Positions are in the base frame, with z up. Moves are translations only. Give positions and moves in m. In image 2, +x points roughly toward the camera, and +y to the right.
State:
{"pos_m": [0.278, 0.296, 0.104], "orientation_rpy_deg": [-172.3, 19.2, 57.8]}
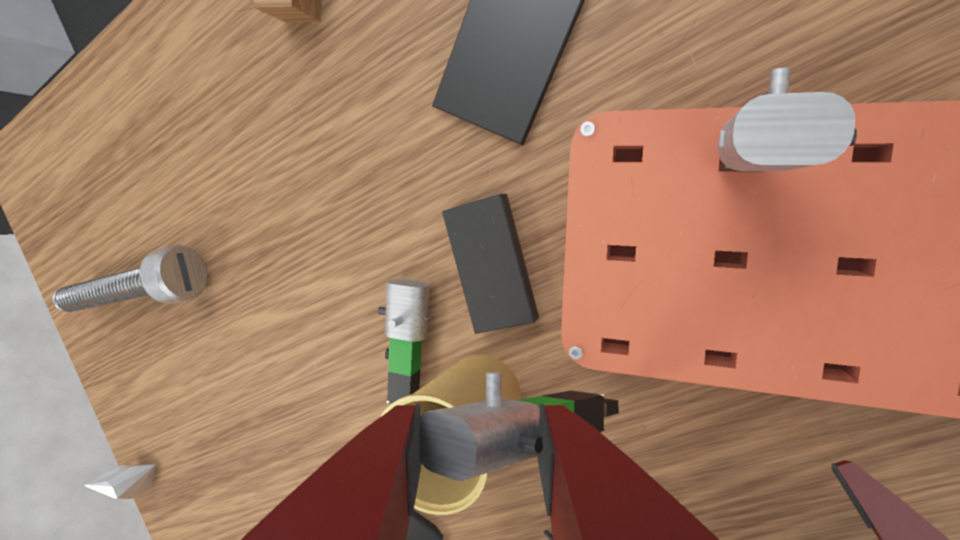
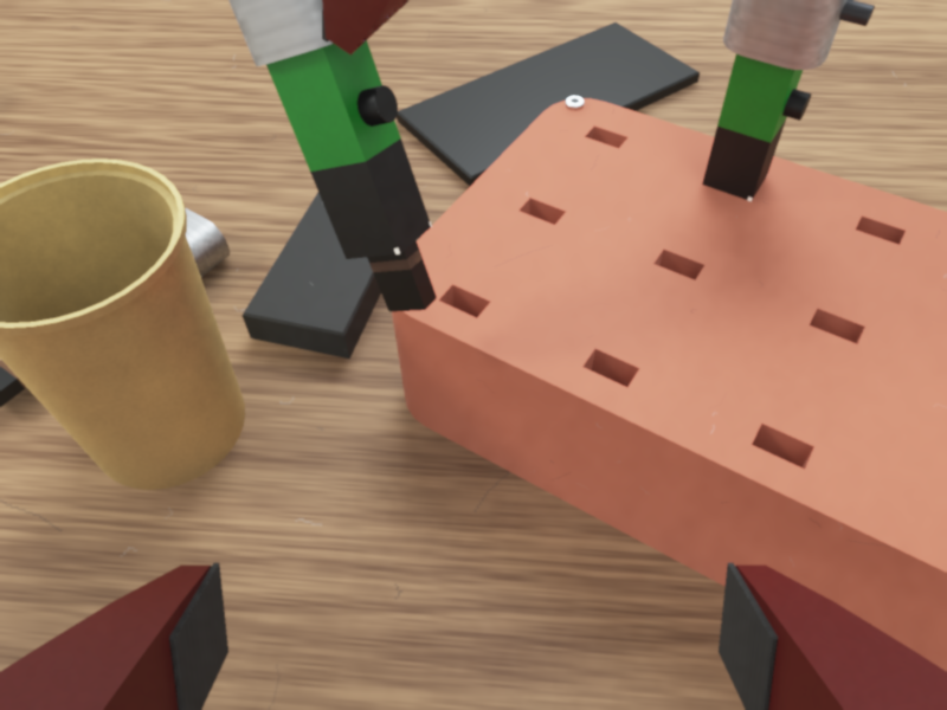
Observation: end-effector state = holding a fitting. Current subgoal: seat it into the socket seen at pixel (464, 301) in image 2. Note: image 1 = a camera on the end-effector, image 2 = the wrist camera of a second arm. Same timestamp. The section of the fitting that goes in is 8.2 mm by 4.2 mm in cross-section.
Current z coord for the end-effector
0.104
